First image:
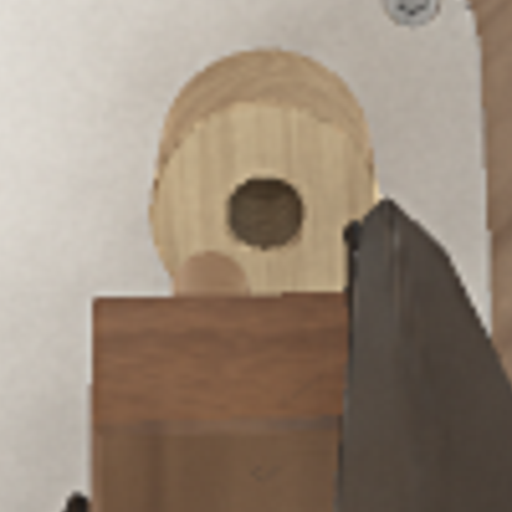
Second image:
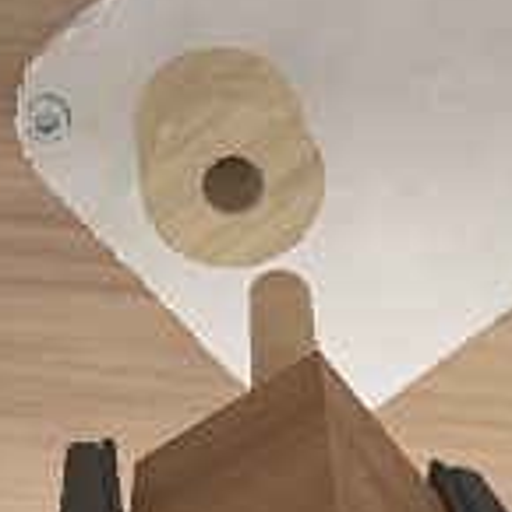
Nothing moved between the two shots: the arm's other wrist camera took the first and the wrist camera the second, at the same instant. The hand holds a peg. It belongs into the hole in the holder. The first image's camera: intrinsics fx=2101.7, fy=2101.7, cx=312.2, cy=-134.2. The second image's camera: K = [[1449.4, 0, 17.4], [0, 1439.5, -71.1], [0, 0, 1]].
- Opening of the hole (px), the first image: (265, 214)
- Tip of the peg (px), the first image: (210, 288)
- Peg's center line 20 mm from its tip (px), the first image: (225, 386)
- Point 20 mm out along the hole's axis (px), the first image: (265, 315)
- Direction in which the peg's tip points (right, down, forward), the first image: [-0.09, -0.09, 0.99]
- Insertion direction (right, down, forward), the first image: [-0.02, -0.17, 0.99]
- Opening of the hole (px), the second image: (233, 186)
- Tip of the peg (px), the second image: (279, 295)
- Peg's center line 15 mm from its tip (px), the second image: (286, 392)
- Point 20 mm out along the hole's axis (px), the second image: (261, 289)
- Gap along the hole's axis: 15.5 mm
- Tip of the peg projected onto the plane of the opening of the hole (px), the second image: (256, 215)
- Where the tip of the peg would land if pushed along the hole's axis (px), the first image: (215, 213)

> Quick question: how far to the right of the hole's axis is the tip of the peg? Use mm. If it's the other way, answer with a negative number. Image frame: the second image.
1.3

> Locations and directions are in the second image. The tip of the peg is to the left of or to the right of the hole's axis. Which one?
Right

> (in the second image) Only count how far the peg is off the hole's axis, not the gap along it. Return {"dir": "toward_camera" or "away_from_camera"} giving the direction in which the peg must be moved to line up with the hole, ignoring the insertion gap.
{"dir": "toward_camera"}

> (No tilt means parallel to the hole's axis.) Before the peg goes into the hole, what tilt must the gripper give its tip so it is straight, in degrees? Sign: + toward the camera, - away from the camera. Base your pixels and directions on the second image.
+2°

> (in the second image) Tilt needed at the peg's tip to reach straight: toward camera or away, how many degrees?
Toward, 2°
